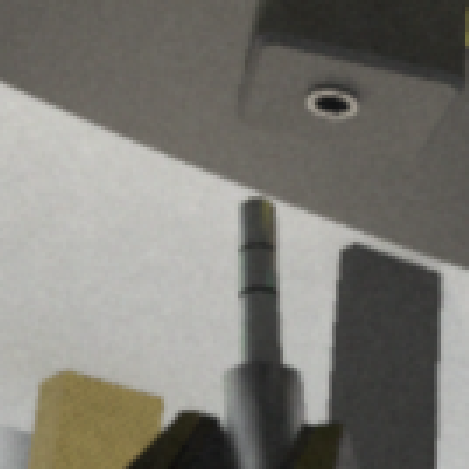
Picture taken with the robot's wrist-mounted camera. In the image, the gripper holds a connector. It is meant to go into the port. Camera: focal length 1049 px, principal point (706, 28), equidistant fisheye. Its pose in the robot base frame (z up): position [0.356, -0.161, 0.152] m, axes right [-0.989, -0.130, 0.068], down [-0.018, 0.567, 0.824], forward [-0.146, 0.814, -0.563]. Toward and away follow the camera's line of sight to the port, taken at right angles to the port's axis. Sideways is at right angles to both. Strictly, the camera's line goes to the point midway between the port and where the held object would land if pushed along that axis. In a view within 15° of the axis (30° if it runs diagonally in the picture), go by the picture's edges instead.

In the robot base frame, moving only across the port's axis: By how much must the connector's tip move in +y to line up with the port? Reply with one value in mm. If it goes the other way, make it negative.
+6.8
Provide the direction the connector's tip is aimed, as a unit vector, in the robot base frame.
[0.17, 0.13, -0.98]
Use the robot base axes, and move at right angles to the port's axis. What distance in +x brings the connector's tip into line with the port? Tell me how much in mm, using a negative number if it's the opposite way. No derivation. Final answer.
-8.7
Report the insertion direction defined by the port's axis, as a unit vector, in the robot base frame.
[0.00, 0.00, -1.00]
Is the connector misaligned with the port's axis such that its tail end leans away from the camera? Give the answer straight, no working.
No
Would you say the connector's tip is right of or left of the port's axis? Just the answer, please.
Left
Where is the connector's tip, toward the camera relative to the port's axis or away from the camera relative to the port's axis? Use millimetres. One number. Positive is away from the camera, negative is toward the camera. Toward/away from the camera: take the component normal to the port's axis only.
-4.2
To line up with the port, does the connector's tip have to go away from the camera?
Yes
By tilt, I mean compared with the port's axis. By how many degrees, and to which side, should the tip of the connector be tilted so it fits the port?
8° to the right
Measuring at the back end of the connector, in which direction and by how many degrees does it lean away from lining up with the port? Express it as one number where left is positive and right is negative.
-8°
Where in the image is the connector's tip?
(257, 203)
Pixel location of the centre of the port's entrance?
(332, 104)
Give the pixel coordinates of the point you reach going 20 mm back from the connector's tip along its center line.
(260, 316)
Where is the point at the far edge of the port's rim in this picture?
(330, 113)
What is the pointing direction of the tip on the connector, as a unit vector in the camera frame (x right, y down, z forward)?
[-0.25, -0.73, 0.63]
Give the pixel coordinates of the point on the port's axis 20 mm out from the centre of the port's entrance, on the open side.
(319, 210)
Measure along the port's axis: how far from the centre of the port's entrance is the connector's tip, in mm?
22.3 mm
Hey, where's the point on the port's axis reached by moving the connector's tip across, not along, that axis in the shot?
(318, 223)
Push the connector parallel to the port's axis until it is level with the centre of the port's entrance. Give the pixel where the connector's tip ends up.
(276, 82)
